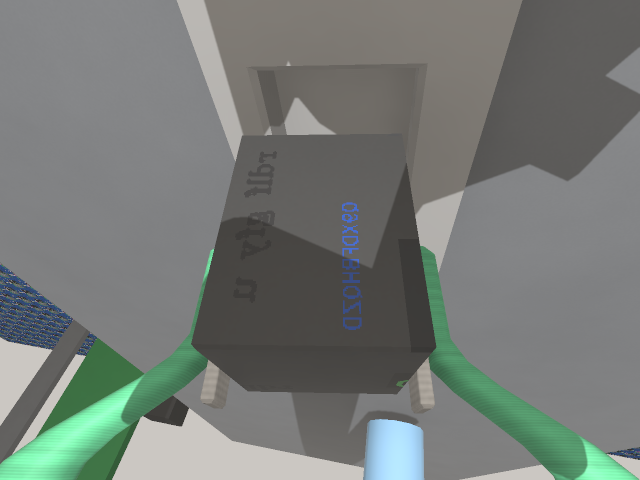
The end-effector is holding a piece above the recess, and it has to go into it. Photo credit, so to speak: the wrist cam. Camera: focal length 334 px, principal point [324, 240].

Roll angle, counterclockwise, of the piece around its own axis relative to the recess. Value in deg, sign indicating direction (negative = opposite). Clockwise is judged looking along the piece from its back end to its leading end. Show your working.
Across its leading end, its midline runs from [260, 188] to [388, 187]
Matched to the recess, that would run from [261, 190] to [389, 184]
So it's rolled about 4° clockwise
Answer: -4
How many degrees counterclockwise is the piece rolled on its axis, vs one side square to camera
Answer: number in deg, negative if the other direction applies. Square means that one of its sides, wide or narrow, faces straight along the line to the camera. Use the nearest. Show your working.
Across its leading end, its midline runs from [260, 188] to [388, 187]
Square to the camera, that would run from [259, 185] to [388, 189]
So it's rolled about 3° counterclockwise
Answer: 3
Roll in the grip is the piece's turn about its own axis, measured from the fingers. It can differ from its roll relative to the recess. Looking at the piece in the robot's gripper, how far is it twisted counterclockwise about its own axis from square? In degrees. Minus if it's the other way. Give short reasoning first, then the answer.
Across its leading end, its midline runs from [260, 188] to [388, 187]
Square in the fingers, that would run from [259, 187] to [388, 188]
So it's rolled about 1° counterclockwise
Answer: 1
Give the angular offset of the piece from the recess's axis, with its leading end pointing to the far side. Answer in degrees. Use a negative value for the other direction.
-3
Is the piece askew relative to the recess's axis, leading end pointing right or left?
left
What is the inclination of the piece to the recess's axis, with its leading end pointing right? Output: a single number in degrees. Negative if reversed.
-9
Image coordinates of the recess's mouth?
[338, 143]
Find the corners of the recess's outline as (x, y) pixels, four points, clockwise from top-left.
[254, 73], [419, 71], [403, 198], [284, 192]
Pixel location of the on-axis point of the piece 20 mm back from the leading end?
[321, 265]
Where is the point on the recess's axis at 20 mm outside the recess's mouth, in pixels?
[326, 194]
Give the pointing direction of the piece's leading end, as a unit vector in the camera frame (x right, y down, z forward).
[0.02, -0.83, 0.56]
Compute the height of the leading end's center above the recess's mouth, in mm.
20.3
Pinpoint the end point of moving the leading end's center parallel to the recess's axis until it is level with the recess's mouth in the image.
[337, 135]
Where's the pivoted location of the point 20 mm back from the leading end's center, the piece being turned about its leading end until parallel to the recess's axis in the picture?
[306, 259]
